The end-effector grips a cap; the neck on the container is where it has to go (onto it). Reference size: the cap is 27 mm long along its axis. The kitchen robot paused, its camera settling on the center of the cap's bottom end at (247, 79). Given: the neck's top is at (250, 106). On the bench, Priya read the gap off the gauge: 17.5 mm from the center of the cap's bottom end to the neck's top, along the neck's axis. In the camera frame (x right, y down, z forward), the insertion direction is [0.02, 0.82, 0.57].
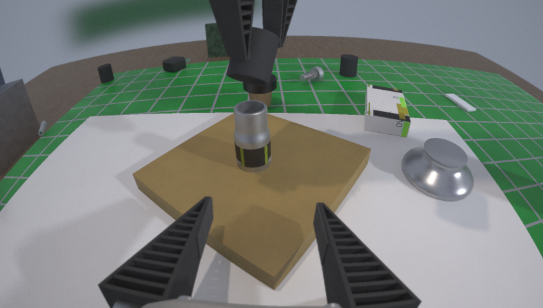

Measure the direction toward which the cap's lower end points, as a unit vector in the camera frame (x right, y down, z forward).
[-0.23, 0.97, 0.06]
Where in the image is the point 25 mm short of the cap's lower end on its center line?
(257, 38)
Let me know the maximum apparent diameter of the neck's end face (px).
32 px
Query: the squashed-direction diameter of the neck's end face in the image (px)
14 px
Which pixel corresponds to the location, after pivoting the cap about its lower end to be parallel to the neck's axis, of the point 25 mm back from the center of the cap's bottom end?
(244, 36)
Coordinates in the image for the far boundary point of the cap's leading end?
(244, 82)
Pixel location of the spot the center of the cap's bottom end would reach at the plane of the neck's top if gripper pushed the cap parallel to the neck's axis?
(249, 107)
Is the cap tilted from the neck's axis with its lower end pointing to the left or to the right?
left
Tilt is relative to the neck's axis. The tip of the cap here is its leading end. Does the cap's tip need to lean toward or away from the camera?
It needs to lean away from the camera.
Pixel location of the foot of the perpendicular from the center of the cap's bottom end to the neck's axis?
(248, 79)
